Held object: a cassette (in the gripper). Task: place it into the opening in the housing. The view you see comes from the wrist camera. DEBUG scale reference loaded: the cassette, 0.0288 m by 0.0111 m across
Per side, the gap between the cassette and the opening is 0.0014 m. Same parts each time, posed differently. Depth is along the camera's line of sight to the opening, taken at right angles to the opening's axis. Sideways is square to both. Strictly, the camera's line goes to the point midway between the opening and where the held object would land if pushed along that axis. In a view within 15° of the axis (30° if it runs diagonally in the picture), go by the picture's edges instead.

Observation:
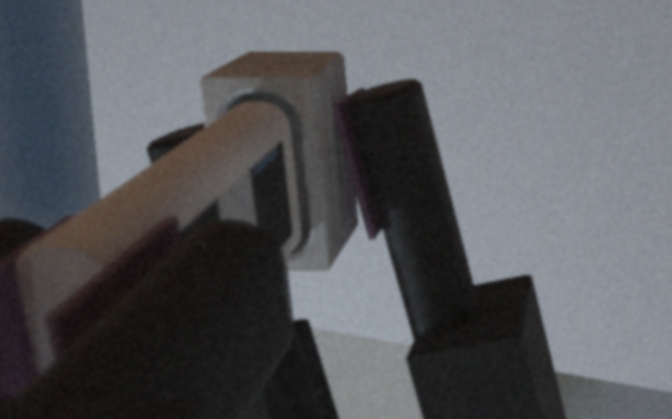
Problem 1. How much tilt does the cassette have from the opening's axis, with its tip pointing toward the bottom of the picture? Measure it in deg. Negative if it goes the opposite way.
0
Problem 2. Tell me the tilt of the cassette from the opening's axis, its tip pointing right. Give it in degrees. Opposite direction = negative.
0
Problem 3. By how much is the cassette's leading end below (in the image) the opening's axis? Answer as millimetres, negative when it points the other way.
0
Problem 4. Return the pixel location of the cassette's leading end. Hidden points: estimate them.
(266,178)
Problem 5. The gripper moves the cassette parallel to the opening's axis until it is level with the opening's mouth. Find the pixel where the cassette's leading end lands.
(266,178)

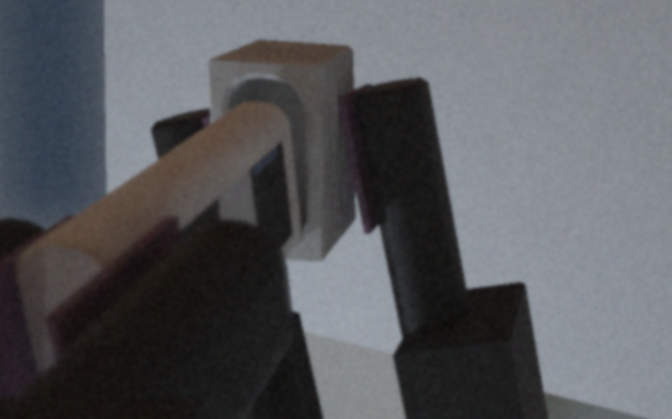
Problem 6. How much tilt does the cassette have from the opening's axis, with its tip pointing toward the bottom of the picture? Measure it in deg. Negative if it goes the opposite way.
-2
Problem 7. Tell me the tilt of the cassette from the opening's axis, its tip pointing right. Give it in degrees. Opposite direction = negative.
-2
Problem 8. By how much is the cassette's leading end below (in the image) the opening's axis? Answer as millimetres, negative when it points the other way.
2
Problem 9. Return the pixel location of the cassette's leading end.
(266,178)
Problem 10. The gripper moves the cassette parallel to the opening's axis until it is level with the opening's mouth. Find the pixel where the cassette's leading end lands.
(269,176)

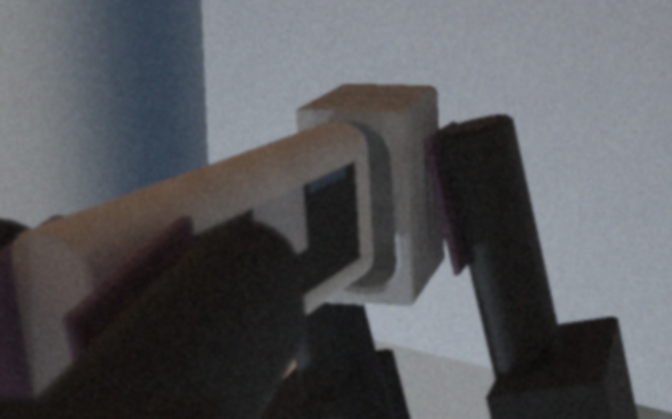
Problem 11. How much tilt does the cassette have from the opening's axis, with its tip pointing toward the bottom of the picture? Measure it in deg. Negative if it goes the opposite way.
2
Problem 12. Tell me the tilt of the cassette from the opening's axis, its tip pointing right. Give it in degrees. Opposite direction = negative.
9
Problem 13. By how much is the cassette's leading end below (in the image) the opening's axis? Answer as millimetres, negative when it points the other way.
-2
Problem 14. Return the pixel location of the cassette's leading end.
(344,199)
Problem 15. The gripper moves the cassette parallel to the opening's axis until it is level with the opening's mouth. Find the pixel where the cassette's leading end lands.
(346,197)

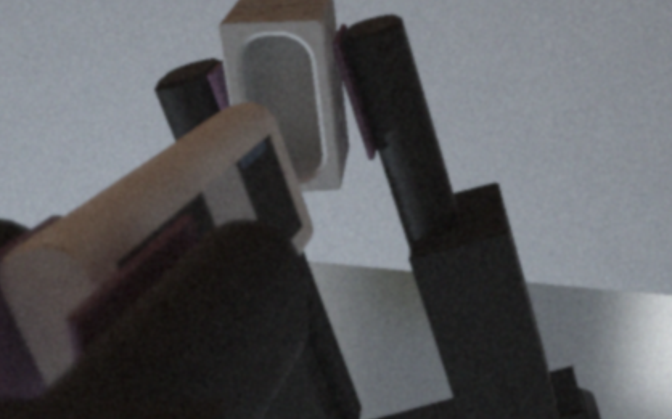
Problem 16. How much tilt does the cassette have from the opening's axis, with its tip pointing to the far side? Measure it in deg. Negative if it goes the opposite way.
1
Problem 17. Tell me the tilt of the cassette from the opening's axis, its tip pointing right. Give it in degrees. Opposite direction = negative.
11
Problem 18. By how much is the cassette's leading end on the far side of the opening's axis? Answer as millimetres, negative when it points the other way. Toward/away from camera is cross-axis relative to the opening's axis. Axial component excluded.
3
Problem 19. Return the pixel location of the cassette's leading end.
(266,178)
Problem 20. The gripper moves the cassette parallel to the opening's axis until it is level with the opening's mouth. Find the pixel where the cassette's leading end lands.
(286,127)

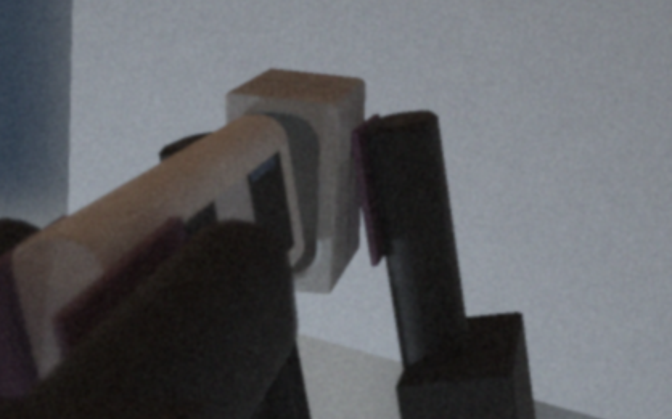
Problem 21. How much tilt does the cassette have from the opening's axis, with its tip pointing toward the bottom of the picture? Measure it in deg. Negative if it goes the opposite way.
2
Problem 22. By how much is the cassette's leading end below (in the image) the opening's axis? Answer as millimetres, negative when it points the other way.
-1
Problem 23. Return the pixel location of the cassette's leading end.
(266,191)
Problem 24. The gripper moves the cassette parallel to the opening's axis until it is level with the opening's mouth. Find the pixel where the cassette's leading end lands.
(267,190)

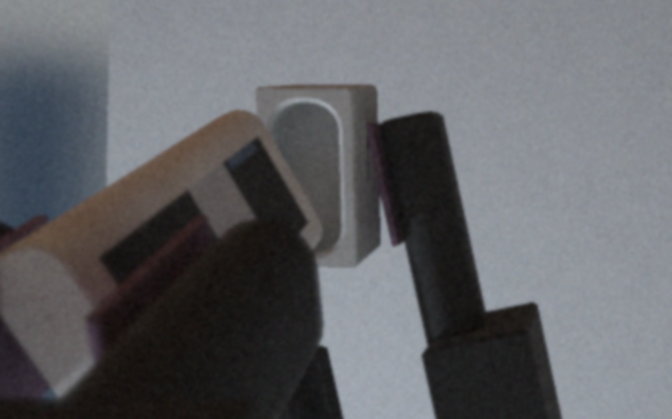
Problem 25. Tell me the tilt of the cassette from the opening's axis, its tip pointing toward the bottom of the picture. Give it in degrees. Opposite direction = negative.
-10
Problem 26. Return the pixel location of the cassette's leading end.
(266,183)
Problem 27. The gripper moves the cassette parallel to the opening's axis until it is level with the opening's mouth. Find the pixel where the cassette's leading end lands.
(303,169)
